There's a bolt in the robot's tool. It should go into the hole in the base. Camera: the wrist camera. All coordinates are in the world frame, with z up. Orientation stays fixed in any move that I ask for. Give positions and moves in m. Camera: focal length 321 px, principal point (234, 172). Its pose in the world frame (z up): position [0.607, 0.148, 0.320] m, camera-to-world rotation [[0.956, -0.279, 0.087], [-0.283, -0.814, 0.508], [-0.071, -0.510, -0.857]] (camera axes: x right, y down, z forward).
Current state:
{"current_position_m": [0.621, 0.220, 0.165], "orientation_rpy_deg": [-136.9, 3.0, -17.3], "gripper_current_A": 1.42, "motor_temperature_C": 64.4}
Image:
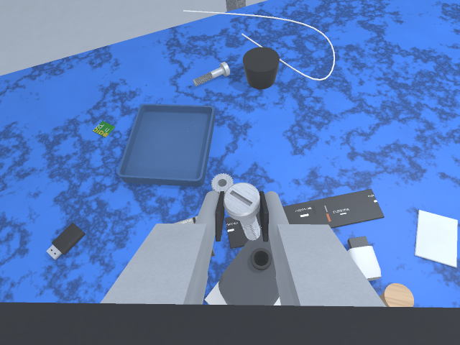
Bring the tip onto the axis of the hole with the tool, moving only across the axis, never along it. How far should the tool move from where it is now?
[0.003, -0.008, 0.000]
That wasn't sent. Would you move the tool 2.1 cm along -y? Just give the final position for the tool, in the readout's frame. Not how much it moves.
[0.621, 0.199, 0.165]
